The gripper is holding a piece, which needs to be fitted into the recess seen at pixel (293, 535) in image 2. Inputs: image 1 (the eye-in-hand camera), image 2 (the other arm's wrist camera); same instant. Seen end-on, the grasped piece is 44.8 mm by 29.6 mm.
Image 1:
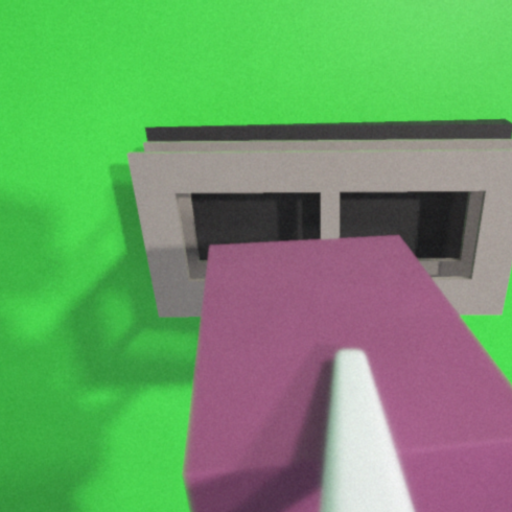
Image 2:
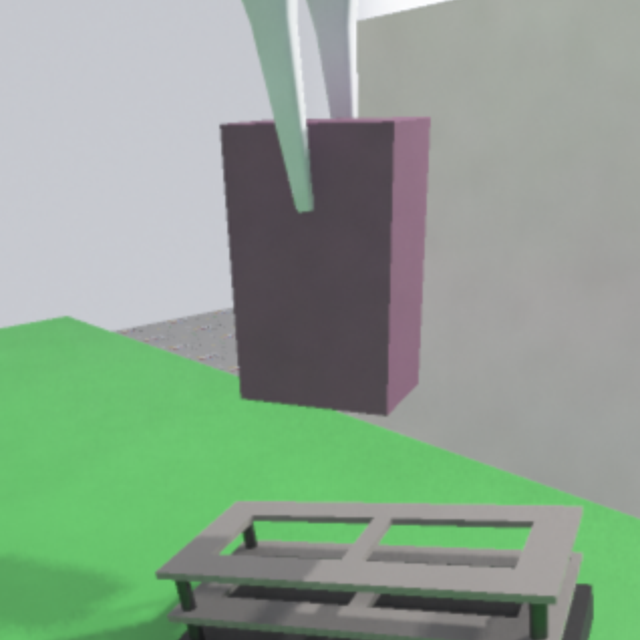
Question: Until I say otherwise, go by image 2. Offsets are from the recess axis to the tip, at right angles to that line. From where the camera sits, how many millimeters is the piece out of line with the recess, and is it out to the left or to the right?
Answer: 19 mm, to the right
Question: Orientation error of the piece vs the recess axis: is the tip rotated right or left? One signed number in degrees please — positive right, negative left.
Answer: -7
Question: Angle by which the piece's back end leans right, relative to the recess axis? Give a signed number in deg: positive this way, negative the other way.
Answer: 7
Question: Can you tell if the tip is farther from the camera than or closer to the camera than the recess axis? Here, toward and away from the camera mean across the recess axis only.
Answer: Closer
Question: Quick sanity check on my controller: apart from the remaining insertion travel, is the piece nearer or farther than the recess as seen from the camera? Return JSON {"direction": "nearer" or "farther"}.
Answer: {"direction": "nearer"}
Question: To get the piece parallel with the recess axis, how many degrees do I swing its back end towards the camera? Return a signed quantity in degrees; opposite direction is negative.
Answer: -4
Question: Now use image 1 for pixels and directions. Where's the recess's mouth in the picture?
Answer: [251, 238]
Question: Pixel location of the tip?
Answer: [307, 295]
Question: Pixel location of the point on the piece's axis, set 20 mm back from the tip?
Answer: [318, 338]
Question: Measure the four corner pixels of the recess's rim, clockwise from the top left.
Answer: [174, 193], [320, 192], [321, 280], [188, 281]
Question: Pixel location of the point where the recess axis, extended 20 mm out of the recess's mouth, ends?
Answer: [243, 263]
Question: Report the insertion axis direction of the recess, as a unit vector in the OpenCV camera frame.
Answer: [0.00, -0.51, 0.86]
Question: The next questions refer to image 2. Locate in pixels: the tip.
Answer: [330, 391]
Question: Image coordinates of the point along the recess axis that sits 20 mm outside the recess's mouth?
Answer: [282, 478]
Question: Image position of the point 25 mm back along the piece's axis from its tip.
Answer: [329, 304]
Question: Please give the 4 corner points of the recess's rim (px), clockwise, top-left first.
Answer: [210, 553], [252, 514], [374, 517], [340, 560]
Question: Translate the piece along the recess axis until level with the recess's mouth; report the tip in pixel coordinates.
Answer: [351, 533]
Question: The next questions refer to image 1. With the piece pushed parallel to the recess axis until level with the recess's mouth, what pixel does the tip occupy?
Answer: [310, 230]
